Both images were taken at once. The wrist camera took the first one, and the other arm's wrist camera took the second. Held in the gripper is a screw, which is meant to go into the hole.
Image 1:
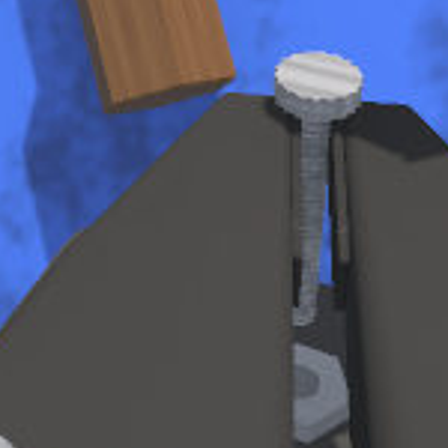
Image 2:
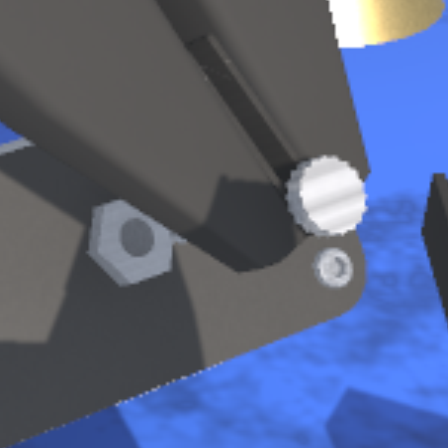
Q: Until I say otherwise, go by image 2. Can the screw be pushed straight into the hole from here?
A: Yes. It's lined up and straight, so slide it straight in.
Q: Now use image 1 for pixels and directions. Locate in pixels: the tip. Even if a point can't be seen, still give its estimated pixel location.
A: [298, 314]
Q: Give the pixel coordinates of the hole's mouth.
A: [297, 381]
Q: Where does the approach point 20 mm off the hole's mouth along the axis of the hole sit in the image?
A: [311, 219]
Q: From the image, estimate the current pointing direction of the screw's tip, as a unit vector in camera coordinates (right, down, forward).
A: [0.03, 0.88, 0.48]
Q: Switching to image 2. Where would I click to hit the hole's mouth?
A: [137, 237]
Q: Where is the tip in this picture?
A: [179, 229]
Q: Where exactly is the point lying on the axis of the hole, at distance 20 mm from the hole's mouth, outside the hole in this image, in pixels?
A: [236, 214]
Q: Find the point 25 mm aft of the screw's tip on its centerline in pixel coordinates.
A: [321, 197]
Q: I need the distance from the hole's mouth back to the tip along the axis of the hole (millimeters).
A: 8.2 mm
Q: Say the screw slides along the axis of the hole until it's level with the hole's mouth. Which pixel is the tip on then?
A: [141, 238]
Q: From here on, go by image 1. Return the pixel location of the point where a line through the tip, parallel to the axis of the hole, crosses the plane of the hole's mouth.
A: [293, 377]
